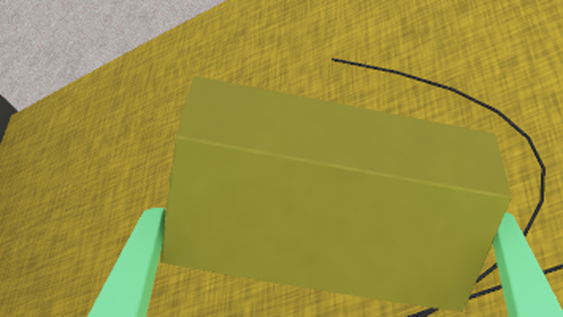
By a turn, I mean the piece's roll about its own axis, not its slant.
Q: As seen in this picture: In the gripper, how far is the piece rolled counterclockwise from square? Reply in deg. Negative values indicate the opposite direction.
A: -12
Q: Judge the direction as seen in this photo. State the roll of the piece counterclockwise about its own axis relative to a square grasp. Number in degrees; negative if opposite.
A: -12
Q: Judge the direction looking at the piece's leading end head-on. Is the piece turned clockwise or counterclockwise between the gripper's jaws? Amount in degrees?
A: counterclockwise, 12°
